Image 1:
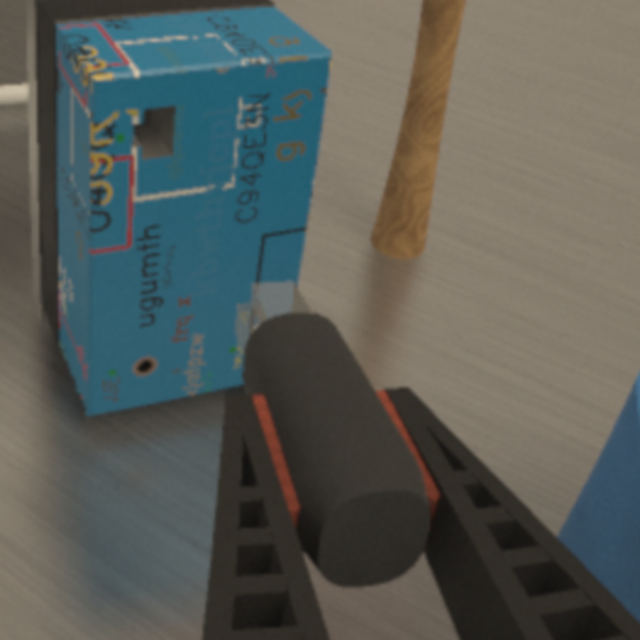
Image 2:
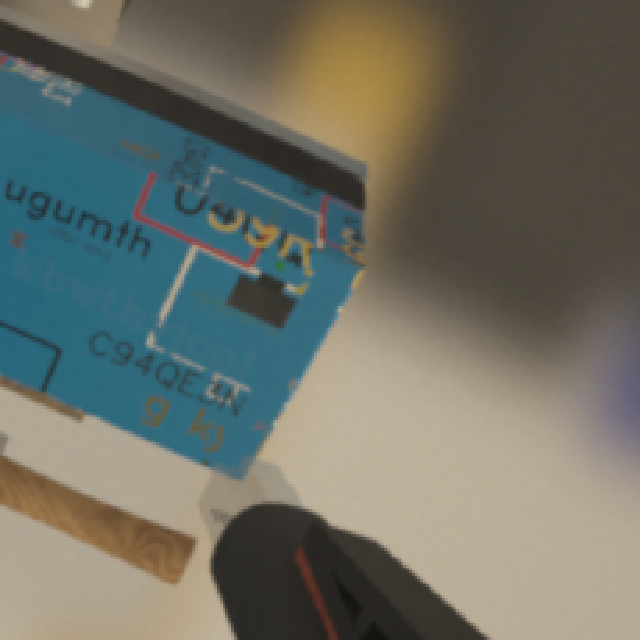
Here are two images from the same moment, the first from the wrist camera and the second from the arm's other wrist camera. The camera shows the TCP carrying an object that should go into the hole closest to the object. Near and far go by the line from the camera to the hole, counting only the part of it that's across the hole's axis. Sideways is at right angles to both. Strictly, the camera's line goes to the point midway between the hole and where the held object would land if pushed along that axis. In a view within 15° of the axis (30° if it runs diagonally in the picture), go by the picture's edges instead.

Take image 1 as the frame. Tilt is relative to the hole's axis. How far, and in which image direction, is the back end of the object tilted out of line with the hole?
4° to the left

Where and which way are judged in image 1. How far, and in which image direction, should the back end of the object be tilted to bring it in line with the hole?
4° to the right

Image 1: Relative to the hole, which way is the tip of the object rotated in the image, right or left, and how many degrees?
Right, 4 degrees

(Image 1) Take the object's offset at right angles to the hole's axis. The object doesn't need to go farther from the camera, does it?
Yes, it does.

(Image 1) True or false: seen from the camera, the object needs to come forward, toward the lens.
False

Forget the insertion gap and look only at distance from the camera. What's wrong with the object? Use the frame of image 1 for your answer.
Too close to the camera.

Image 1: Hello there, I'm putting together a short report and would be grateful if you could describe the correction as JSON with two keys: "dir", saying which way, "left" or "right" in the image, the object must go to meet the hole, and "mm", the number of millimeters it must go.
{"dir": "right", "mm": 2.5}

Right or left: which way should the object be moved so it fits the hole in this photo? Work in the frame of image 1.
right

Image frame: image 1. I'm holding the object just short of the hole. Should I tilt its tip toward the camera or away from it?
Toward the camera.

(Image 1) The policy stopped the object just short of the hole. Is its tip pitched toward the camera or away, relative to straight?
Its tip is pitched away from the camera.
